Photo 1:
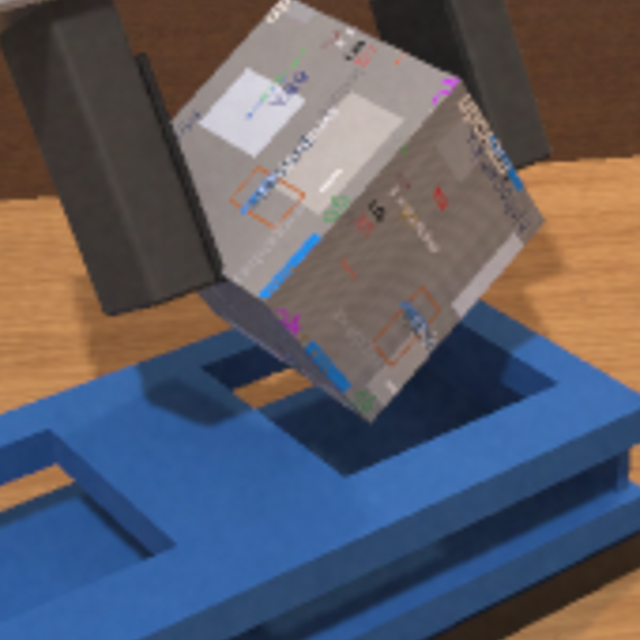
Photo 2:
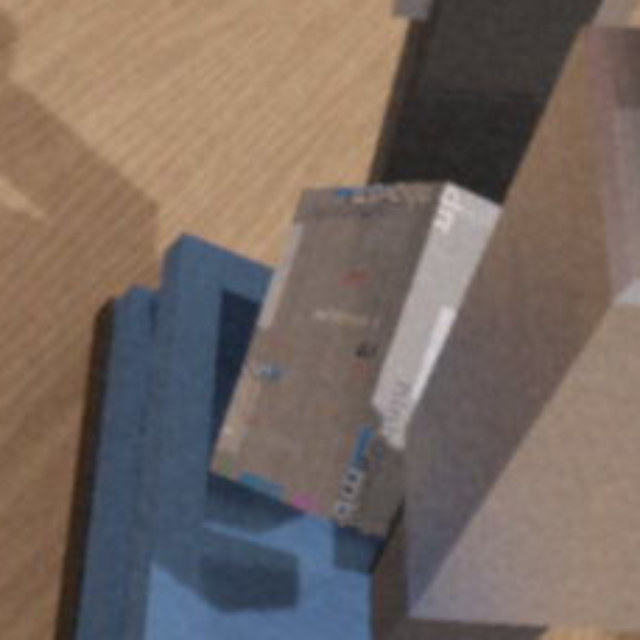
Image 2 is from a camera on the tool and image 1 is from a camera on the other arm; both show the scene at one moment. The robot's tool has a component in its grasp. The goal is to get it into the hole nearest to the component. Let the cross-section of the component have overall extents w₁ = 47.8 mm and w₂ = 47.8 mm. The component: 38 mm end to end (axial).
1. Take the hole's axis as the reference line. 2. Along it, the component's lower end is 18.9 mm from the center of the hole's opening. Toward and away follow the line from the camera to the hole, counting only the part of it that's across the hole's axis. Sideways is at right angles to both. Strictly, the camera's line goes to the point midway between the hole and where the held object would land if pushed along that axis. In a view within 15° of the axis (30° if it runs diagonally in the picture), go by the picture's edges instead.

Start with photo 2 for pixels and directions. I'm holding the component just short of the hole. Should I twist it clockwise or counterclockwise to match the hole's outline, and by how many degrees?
Clockwise, 1.9 degrees.
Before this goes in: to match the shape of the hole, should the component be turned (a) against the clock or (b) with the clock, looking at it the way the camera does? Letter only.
b
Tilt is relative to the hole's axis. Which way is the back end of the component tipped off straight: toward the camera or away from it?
The back end is tipped toward the camera.
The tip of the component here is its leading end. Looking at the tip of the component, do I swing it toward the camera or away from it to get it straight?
Toward
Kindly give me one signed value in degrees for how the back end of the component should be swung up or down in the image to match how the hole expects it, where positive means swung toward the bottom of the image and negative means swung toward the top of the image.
-25.0°
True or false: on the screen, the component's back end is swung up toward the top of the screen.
False
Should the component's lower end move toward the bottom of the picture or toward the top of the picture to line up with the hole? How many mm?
down, 6 mm
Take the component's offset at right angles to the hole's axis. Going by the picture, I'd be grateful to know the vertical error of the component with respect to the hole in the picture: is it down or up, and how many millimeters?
Up, 6 mm
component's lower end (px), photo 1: (375, 270)
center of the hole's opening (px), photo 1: (377, 375)
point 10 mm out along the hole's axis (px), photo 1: (374, 328)
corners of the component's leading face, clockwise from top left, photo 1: (379, 132), (545, 221), (370, 423), (216, 315)
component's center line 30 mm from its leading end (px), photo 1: (296, 168)
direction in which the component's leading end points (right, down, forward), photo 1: [0.40, 0.44, 0.80]
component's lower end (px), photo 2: (369, 372)
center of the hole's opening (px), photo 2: (325, 440)
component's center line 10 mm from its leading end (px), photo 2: (403, 379)
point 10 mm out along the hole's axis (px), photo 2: (358, 419)
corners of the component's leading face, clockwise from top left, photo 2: (302, 188), (518, 282), (428, 535), (208, 469)
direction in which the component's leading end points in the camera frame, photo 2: [-0.37, -0.22, 0.90]
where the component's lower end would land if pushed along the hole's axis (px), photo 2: (305, 415)
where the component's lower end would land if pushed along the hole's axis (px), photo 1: (380, 359)
